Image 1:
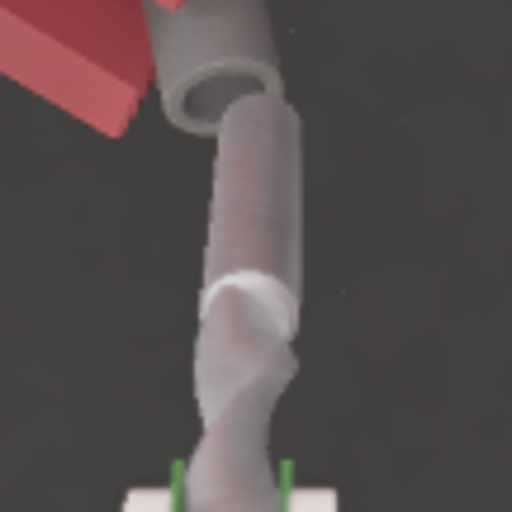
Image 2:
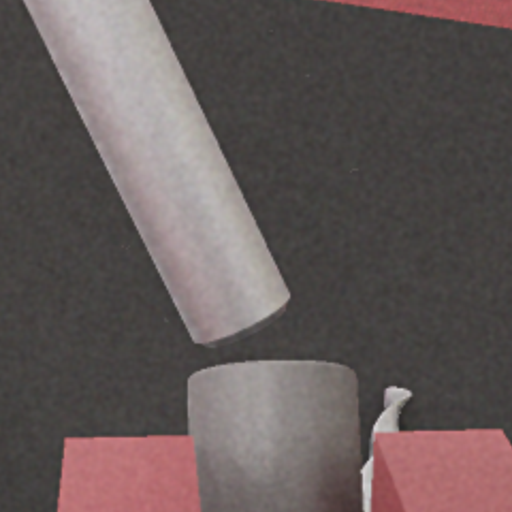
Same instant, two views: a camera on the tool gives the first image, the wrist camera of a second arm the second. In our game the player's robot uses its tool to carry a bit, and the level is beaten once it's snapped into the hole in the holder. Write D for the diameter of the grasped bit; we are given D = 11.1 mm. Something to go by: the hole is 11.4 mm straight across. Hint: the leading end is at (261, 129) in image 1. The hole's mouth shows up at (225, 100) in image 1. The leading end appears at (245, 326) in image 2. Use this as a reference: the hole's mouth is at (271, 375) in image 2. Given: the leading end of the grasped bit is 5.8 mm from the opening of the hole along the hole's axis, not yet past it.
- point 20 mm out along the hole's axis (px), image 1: (253, 227)
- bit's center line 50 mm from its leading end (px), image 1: (249, 322)
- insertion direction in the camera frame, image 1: [-0.20, -0.93, 0.30]
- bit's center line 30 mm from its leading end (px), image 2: (116, 62)
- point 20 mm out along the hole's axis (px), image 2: (263, 185)
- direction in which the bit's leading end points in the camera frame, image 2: [0.44, 0.88, 0.18]
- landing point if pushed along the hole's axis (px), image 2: (247, 381)
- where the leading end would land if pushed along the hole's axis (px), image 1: (253, 93)
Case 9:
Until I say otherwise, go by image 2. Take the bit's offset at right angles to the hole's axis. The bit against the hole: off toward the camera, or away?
away
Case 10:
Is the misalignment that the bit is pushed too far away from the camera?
Yes
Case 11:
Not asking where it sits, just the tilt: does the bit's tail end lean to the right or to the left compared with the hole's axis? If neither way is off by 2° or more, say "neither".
left
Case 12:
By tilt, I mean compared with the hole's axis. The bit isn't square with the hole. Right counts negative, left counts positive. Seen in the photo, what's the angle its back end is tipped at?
23°
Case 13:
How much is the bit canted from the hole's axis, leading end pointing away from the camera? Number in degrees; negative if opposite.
26
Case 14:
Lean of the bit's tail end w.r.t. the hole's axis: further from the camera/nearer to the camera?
nearer
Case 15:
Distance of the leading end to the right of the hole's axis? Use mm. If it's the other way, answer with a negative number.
-2.4
